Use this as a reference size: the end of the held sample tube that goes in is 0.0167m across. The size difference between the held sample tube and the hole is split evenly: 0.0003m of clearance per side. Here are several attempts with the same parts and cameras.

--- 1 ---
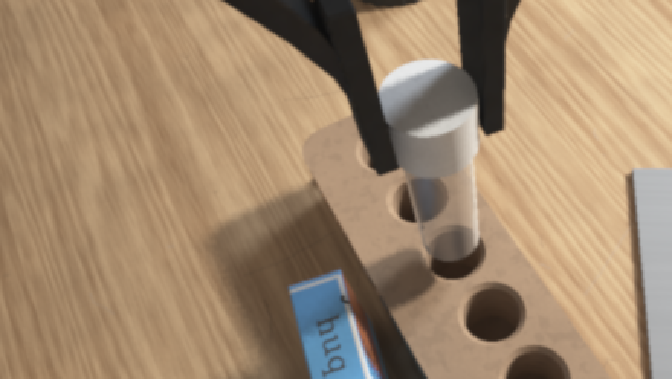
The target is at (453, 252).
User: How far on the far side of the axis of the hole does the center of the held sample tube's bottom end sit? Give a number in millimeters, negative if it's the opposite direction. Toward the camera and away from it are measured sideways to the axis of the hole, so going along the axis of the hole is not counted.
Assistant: 0.0

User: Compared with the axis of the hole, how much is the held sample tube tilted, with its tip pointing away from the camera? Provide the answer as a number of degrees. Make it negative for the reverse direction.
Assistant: 0
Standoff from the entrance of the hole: 9.8 mm

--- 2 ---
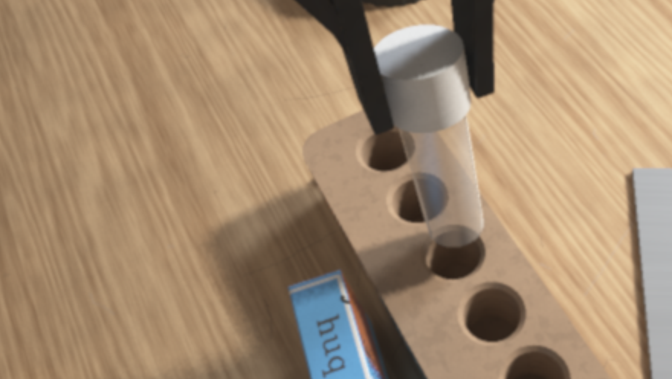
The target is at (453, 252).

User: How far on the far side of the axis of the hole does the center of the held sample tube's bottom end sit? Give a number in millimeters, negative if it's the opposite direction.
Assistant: 3.8

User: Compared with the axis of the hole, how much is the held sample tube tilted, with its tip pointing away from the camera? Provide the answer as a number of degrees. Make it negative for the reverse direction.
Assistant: -11
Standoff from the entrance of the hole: 8.6 mm

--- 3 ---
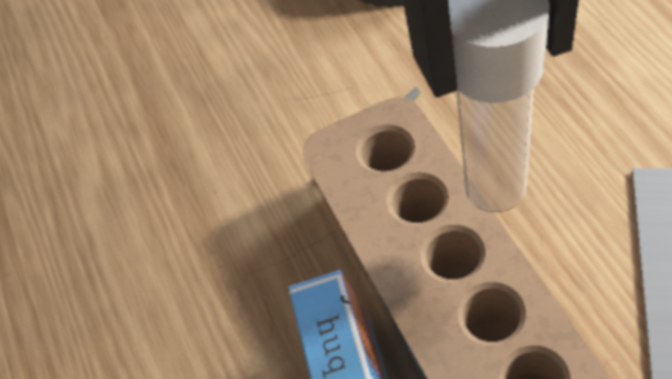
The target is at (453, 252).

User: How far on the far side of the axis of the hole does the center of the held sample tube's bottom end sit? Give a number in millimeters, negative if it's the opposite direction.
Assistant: 5.3

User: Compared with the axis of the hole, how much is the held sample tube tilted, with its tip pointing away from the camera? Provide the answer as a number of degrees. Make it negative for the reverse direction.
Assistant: 0
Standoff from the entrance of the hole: 25.7 mm

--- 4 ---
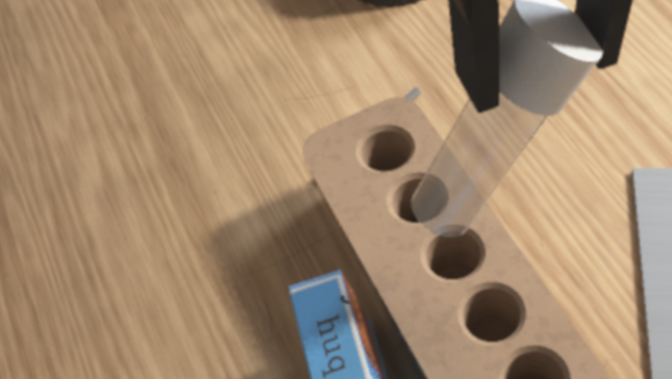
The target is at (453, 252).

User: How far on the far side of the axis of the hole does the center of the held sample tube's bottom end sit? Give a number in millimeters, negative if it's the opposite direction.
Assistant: -2.0

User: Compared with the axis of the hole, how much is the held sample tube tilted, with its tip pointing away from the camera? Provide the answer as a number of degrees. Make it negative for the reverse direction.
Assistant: -8
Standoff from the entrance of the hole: 26.8 mm

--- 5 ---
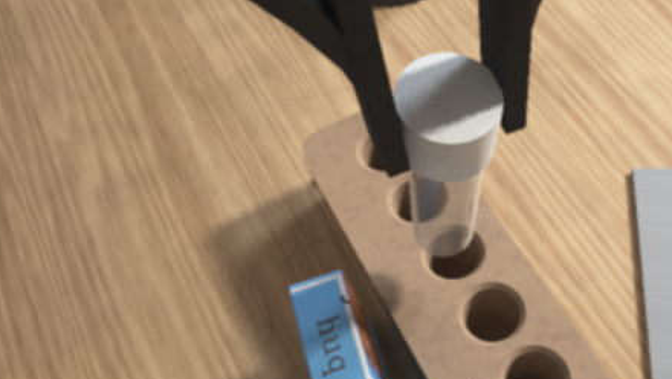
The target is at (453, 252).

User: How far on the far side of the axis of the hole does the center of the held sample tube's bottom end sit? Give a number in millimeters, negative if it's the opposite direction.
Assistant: -1.8

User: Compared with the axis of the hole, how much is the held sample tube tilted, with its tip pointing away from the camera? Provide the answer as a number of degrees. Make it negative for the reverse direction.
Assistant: 6
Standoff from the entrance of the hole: 17.9 mm

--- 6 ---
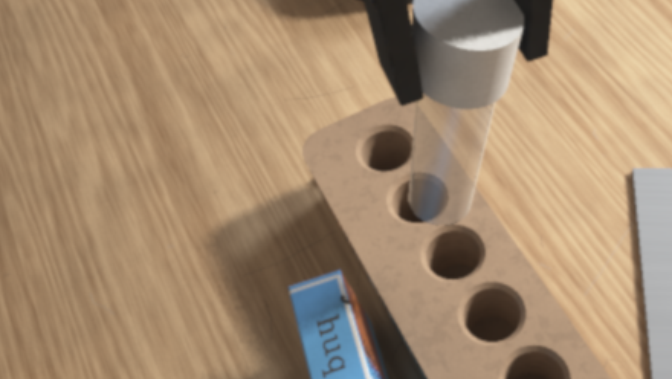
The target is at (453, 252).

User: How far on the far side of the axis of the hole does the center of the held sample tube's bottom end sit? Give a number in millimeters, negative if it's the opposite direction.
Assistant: 1.8

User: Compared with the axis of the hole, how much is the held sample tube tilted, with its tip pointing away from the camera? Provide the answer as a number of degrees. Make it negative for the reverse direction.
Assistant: -2
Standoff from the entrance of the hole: 26.8 mm

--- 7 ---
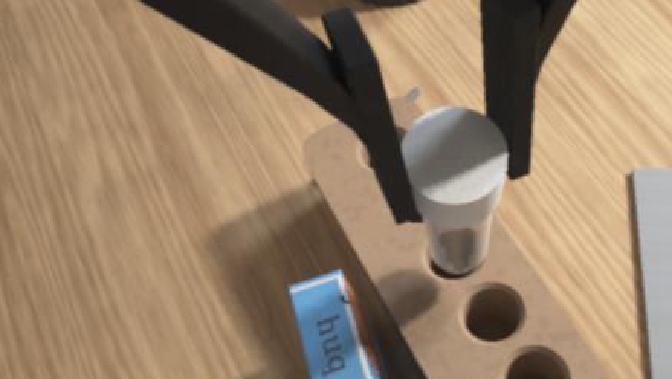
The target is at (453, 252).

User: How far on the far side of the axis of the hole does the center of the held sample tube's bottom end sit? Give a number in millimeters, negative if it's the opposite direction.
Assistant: -4.5

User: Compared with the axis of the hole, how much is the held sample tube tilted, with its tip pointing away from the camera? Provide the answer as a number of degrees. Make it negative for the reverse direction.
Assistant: 11
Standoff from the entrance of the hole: 12.1 mm

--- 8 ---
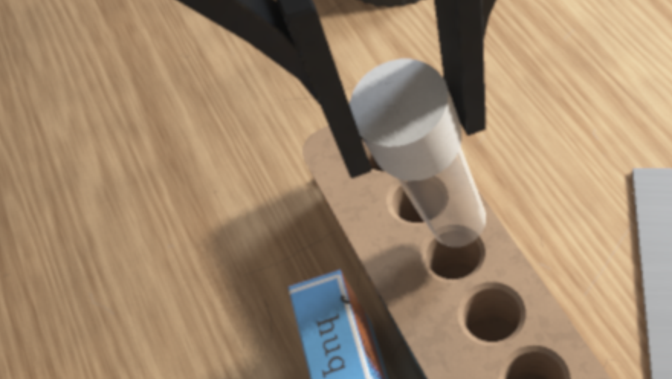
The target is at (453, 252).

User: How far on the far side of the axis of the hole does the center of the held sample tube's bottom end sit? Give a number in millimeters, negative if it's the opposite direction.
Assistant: 3.4

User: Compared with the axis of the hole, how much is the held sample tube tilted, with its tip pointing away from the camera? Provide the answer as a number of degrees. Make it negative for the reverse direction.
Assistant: 5
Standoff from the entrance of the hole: 12.4 mm
